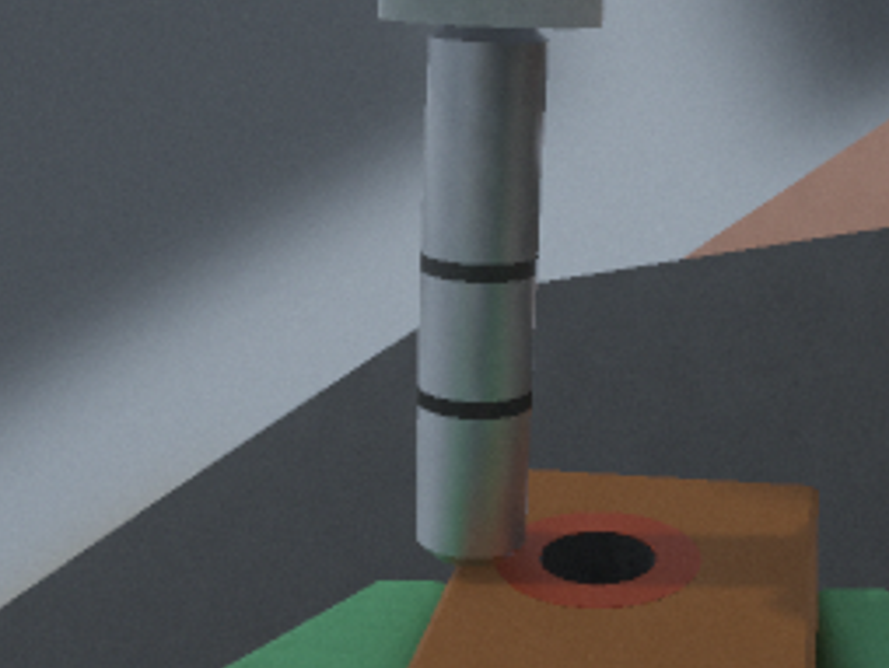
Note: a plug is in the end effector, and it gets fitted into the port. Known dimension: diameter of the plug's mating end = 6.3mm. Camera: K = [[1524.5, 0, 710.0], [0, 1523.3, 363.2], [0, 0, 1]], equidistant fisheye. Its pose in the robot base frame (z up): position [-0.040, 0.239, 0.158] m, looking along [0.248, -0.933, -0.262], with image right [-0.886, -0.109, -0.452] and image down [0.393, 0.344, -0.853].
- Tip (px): [471, 551]
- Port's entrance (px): [597, 557]
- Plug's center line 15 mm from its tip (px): [477, 296]
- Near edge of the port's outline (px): [600, 585]
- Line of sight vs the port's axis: 62°
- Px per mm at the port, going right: 17.4
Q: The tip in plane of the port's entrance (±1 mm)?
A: Yes
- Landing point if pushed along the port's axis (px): [471, 557]
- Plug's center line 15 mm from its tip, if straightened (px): [463, 302]
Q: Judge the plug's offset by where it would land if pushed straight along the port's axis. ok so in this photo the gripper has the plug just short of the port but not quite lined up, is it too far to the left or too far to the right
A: too far to the left
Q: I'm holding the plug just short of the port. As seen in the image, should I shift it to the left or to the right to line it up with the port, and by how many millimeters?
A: To the right, 7.3 mm
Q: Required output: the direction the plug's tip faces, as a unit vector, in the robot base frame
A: [0.51, 0.09, -0.86]
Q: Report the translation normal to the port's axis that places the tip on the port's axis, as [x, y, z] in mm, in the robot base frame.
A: [-6.3, -1.3, -3.4]
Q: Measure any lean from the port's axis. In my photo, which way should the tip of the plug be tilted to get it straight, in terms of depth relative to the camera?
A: Away from the camera
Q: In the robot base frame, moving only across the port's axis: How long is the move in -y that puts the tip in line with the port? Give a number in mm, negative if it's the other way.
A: +1.3
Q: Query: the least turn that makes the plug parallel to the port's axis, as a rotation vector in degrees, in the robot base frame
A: [-5, 2, -2]
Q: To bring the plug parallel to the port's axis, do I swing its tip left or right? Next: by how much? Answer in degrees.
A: 3° right
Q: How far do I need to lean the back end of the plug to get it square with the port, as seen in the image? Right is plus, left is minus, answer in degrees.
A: -3°
